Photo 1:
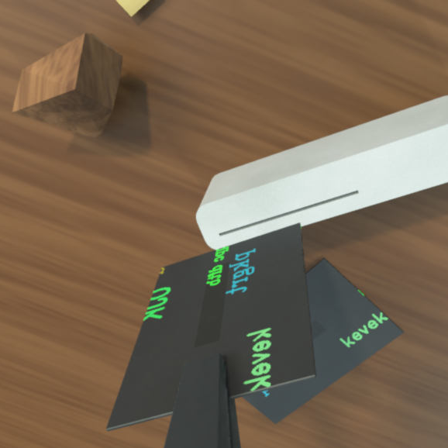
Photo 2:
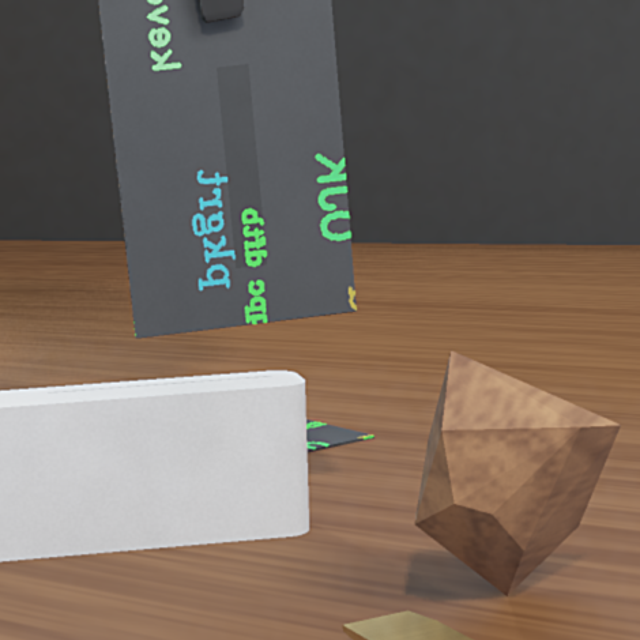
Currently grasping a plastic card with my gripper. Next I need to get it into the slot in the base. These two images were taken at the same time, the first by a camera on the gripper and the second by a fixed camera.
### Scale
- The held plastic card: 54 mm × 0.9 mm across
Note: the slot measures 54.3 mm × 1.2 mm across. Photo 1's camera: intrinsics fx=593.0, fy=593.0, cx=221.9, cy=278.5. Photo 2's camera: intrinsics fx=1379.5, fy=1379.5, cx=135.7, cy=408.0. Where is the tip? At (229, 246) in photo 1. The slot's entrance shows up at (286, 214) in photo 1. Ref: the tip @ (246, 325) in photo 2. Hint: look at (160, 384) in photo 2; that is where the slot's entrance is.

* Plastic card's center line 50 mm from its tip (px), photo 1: (218, 321)
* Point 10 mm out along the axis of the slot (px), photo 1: (285, 224)
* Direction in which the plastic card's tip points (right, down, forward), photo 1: [0.07, -0.49, 0.87]
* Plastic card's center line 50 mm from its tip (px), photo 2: (226, 113)
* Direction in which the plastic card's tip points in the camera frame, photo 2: [0.11, 0.98, 0.18]
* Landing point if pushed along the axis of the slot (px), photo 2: (248, 377)
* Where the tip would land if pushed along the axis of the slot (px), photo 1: (233, 232)
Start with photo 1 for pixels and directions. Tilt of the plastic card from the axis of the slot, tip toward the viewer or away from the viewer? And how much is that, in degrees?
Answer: Toward, 0.2 degrees
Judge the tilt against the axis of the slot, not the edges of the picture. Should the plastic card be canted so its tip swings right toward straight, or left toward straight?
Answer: Right
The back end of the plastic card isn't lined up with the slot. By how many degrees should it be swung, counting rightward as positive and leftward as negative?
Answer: -3.5°
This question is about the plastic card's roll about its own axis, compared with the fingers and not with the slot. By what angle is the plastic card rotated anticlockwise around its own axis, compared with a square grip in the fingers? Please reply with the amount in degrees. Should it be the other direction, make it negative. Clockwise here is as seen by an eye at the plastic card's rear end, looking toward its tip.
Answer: 0.0
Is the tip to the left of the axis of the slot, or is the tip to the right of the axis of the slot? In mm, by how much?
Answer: Left, 18.3 mm
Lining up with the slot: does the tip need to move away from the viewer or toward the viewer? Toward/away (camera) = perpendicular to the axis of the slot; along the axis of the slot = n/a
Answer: Toward
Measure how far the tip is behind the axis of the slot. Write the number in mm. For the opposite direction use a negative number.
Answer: 11.5
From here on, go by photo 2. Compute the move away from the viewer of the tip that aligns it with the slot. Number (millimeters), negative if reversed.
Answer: -3.8
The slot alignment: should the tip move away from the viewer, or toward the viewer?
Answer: Toward
